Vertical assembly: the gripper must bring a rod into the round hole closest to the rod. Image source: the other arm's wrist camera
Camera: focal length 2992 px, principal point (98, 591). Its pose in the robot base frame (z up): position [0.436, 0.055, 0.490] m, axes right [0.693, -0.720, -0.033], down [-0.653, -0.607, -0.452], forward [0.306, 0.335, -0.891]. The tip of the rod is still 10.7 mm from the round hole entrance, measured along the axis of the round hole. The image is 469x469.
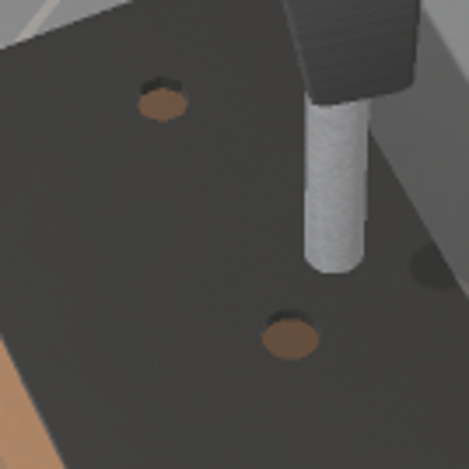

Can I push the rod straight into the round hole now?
No. Swing the rod's top 9° toward the viewer, pivoting on its tip. Shift the rod 3 mm to the left and 1 mm toward the viewer. Then guide it straight in.
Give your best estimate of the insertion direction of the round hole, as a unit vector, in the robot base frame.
[0.00, 0.00, -1.00]
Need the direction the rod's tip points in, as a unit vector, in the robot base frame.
[-0.10, -0.12, -0.99]
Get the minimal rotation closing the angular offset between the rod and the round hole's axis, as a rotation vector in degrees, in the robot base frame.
[7, -6, 0]
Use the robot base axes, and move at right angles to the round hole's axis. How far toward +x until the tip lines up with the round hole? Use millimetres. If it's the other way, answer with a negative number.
-2
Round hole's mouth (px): (290, 333)
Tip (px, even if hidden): (334, 255)
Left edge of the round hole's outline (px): (261, 332)
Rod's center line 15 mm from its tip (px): (337, 118)
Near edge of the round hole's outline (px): (289, 359)
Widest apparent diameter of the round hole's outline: 59 px
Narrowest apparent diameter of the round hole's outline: 50 px
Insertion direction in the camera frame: [0.03, 0.45, 0.89]
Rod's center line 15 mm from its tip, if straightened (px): (341, 142)
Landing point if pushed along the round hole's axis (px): (329, 328)
